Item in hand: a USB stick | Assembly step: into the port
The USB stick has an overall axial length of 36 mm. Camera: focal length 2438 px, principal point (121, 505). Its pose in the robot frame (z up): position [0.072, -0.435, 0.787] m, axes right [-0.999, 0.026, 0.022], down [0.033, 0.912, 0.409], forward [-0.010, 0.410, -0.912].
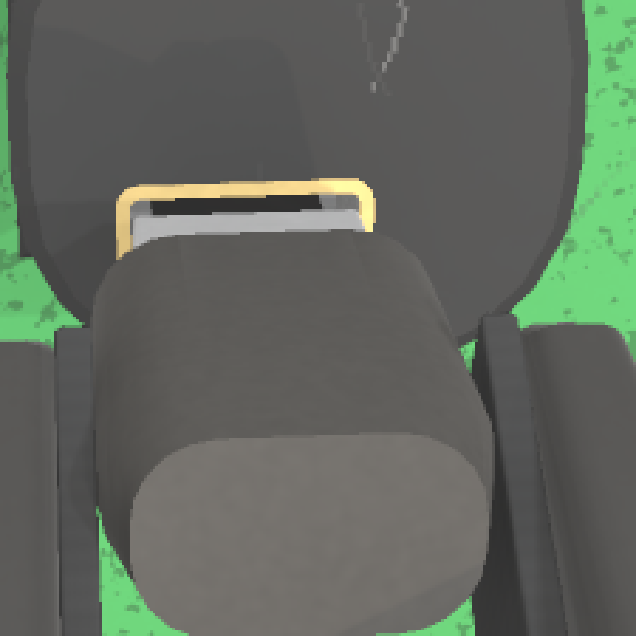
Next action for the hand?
It's lined up and straight, so push it straight in.

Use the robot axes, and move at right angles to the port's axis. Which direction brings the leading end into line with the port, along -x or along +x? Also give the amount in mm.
0 mm

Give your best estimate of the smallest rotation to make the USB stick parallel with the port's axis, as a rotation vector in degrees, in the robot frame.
[0, 0, 0]

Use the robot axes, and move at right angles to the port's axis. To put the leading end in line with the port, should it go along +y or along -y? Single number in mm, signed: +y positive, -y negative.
0

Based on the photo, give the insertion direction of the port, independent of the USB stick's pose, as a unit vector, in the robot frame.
[0.00, 0.00, -1.00]

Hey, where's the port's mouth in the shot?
(245, 239)

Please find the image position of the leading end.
(246, 252)

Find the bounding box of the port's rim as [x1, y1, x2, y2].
[129, 192, 359, 286]

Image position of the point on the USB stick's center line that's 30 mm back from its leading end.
(295, 476)

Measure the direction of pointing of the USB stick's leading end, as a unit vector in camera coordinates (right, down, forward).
[-0.02, -0.41, 0.91]

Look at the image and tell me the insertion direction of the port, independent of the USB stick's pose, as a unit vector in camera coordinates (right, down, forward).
[-0.02, -0.41, 0.91]

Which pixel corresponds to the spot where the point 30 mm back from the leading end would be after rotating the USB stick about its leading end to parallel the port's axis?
(295, 476)

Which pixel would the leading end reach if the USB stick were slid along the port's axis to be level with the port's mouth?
(243, 238)

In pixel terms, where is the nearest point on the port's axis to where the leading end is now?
(248, 253)
